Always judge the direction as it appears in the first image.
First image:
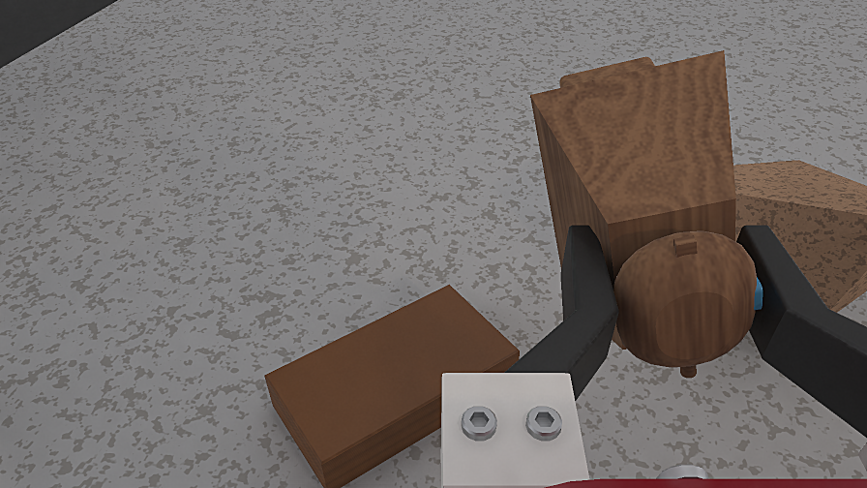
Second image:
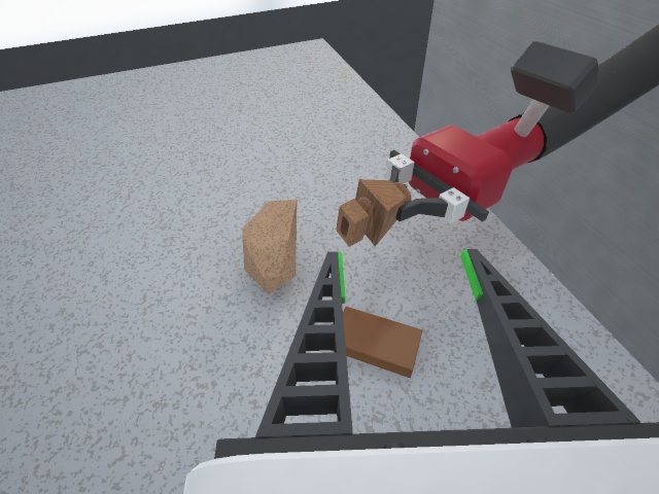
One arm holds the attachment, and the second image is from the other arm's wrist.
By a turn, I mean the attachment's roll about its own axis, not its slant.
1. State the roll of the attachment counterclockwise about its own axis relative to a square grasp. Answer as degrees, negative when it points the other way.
14
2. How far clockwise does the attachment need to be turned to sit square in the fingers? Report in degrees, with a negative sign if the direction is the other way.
14
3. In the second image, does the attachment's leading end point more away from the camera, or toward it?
Toward
